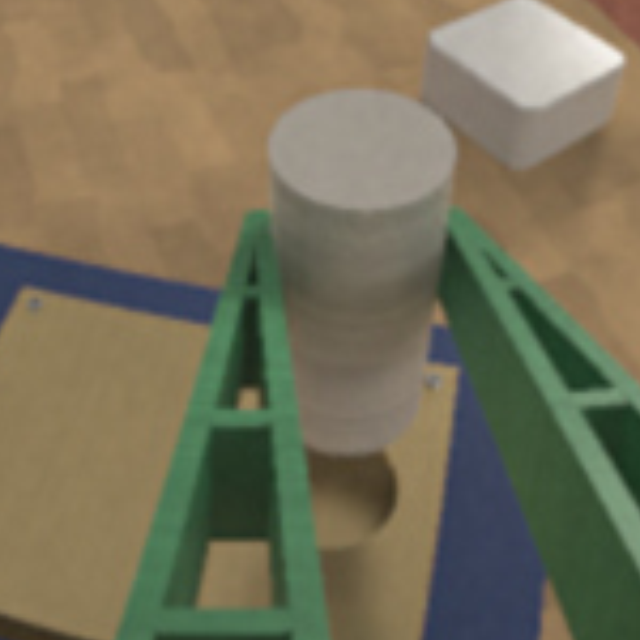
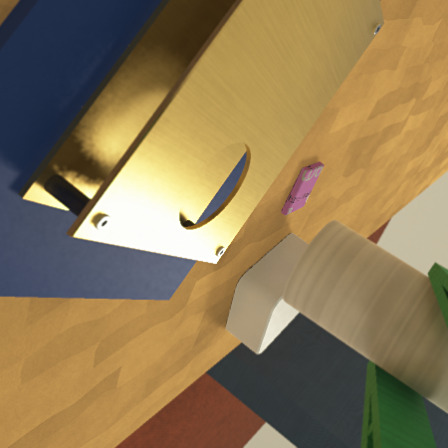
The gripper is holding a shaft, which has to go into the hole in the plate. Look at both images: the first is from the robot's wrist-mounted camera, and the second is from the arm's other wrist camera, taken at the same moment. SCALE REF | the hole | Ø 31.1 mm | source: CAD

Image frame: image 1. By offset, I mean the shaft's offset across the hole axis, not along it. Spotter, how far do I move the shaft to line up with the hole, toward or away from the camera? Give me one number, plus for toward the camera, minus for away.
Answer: -2.1 mm

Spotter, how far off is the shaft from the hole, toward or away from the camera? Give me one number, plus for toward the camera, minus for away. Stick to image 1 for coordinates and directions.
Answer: +2.1 mm

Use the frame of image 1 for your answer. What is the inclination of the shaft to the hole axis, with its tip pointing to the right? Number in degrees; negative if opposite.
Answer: 2

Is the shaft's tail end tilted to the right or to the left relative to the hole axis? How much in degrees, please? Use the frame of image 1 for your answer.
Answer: 2° left

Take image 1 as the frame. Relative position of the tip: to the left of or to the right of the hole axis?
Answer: right

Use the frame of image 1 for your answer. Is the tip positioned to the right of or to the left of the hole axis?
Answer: right
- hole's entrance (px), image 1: (326, 485)
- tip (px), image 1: (346, 394)
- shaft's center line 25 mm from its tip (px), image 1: (352, 307)
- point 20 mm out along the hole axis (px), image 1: (333, 435)
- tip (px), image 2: (311, 260)
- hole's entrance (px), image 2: (216, 186)
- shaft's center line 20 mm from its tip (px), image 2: (371, 300)
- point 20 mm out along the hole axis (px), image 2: (268, 223)
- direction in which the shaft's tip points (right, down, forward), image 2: [-0.83, -0.50, 0.26]
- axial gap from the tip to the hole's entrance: 37.3 mm
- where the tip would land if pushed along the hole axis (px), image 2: (211, 189)
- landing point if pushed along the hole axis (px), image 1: (330, 494)

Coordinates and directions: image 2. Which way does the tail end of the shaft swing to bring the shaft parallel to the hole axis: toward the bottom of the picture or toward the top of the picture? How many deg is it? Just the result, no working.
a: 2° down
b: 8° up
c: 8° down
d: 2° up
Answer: a

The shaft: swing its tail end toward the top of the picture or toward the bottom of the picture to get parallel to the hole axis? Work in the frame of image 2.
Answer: down

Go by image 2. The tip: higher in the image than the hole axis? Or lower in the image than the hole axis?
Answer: lower
